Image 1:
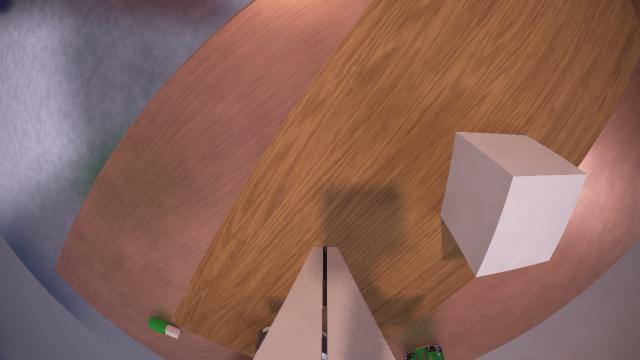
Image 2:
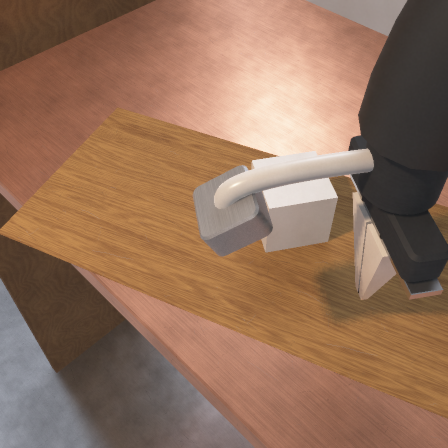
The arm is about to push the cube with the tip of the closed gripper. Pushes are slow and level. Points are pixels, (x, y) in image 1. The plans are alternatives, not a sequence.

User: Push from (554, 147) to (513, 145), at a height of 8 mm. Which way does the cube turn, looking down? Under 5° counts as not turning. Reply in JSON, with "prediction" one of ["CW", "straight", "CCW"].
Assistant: {"prediction": "CCW"}

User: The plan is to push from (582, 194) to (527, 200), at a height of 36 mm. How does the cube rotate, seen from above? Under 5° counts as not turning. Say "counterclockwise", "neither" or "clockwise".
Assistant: neither

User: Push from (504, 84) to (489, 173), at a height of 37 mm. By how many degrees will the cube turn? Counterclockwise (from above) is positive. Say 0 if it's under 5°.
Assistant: 10

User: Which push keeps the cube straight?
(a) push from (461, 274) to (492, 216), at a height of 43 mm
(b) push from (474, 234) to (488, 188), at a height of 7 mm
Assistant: (b)

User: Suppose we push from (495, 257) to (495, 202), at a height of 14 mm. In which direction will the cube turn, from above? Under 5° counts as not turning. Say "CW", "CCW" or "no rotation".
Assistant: no rotation

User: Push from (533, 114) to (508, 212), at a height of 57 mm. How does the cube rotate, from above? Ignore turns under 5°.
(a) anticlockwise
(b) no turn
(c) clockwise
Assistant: a

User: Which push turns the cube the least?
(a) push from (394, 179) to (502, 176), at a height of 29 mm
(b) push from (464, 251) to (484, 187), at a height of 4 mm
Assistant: (b)

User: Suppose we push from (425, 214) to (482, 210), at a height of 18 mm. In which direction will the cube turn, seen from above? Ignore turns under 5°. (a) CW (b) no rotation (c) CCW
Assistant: c

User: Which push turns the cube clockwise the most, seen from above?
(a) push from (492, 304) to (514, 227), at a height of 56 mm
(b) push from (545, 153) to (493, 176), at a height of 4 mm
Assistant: (a)
